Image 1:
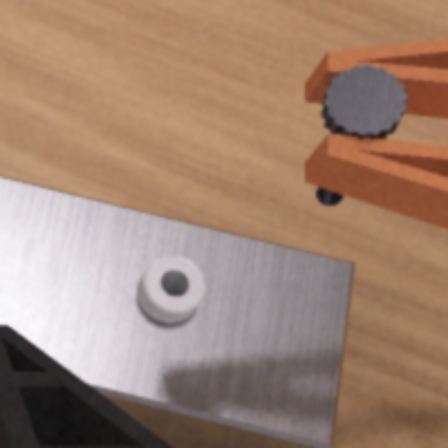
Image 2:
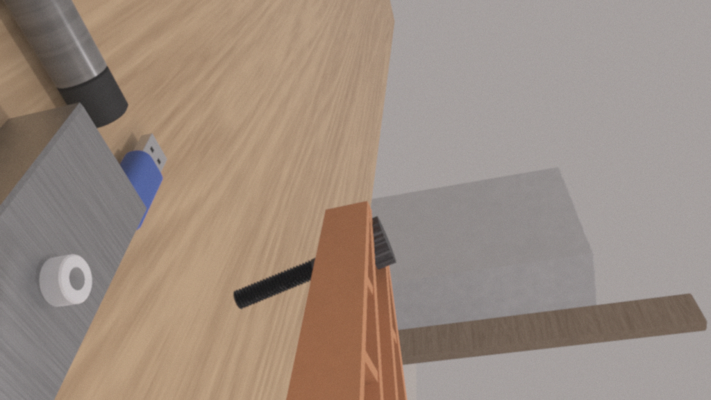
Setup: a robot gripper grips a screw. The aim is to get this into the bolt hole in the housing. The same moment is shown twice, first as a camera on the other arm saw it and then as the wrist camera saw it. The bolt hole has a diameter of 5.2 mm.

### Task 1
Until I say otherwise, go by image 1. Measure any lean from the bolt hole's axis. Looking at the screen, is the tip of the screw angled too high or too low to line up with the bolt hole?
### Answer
Too high
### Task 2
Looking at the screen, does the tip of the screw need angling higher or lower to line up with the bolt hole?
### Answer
Lower
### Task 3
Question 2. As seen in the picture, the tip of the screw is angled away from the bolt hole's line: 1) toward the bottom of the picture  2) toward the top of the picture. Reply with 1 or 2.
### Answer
2
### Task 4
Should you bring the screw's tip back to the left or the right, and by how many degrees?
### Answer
The left, 14.3°
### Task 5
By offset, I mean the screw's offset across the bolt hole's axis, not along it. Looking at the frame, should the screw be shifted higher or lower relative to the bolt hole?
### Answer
Higher
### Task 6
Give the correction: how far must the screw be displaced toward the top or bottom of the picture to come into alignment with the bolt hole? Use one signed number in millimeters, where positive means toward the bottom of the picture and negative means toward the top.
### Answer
-1 mm
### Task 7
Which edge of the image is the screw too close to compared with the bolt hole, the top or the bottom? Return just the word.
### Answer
bottom
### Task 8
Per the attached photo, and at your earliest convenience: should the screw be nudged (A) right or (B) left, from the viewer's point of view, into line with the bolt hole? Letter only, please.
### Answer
B
